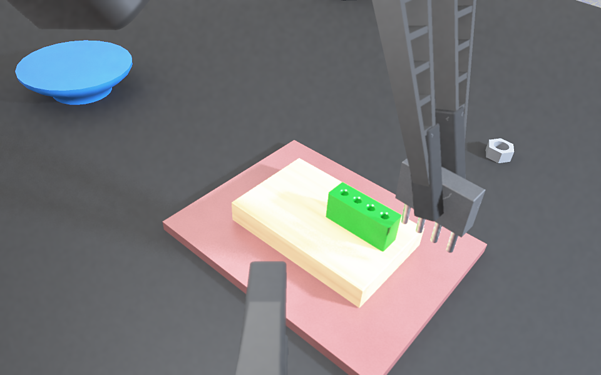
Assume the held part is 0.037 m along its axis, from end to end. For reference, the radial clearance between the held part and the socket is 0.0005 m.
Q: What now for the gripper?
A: Swing the held part's top 4° away from the viewer, pivoting on its leading end. Turn it 3° anticlockwise, as seen from its top. Move the held part 31 mm to the left and 14 mm away from the viewer. Then slide it straight in.
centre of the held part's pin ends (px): x=426, y=235
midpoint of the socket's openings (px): x=364, y=203
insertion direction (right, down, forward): [-0.05, 0.76, 0.65]
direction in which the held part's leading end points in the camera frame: [0.00, 0.72, 0.69]
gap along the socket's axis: 3 mm
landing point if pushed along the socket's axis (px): x=425, y=239
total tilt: 4°
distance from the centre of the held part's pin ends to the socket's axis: 34 mm
